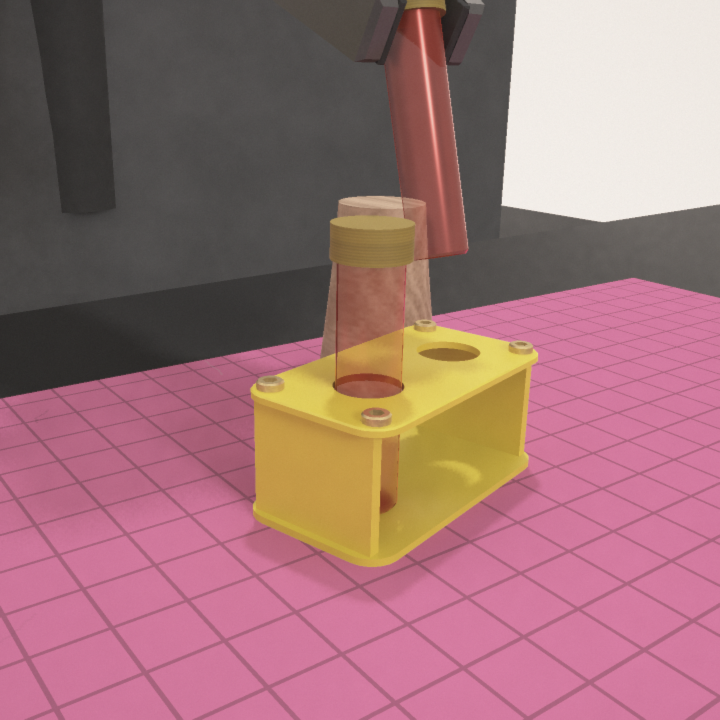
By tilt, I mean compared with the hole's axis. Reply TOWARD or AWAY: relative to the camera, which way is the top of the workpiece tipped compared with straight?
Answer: AWAY
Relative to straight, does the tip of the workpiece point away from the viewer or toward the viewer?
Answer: toward
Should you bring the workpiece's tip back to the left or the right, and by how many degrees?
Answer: The left, 10.2°
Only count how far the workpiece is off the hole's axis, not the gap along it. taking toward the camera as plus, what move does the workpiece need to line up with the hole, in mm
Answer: +6.0 mm
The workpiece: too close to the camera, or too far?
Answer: Too far
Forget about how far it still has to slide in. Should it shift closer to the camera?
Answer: Yes
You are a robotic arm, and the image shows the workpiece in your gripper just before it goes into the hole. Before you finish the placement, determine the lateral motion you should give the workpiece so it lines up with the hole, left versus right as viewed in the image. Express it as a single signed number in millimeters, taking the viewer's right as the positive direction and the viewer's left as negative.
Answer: +3.8 mm
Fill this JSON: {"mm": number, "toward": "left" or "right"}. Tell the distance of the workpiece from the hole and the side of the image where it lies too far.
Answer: {"mm": 3.8, "toward": "left"}
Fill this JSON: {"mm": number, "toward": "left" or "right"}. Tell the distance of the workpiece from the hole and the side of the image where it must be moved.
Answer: {"mm": 3.8, "toward": "right"}
